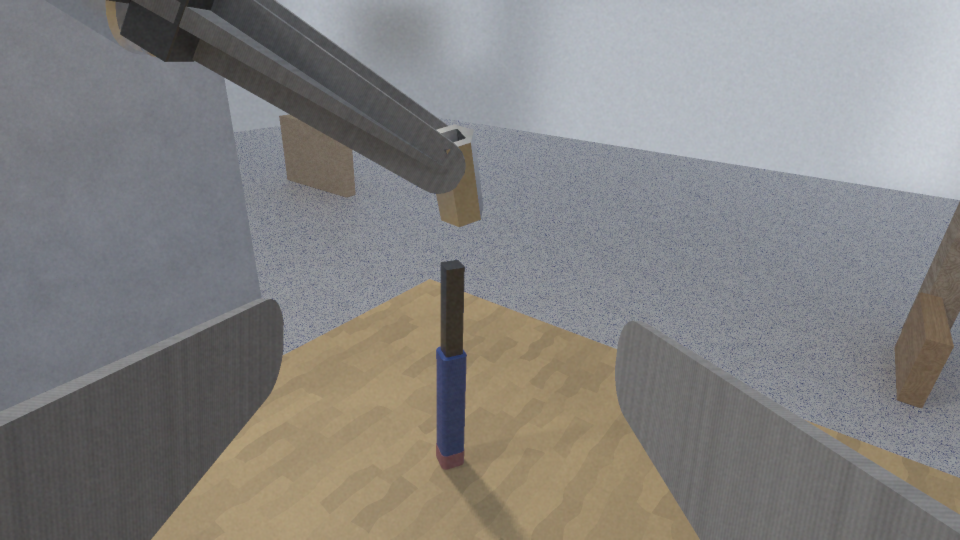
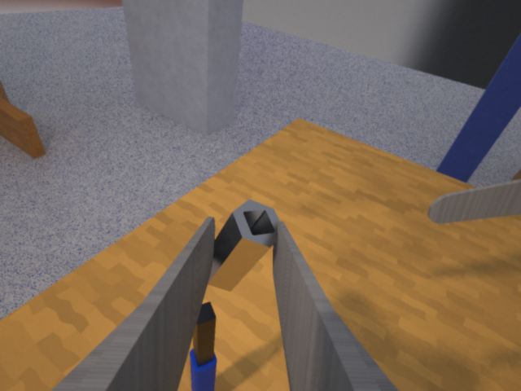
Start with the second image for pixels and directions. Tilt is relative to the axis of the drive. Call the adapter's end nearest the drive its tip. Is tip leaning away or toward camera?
away
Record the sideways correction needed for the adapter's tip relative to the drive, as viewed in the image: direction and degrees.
Right, 17°
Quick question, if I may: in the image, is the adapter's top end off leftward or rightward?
It is off 17° rightward.
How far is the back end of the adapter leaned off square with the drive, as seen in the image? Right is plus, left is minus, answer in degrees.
17°
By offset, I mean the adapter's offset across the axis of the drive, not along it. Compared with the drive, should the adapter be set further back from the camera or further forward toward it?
Further forward
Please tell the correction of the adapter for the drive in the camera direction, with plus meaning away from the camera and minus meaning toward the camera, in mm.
-4.3 mm
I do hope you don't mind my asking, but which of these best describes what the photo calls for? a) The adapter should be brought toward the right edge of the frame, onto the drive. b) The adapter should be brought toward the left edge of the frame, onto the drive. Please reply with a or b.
b
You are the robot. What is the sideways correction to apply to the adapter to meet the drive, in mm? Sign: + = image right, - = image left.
-7.6 mm
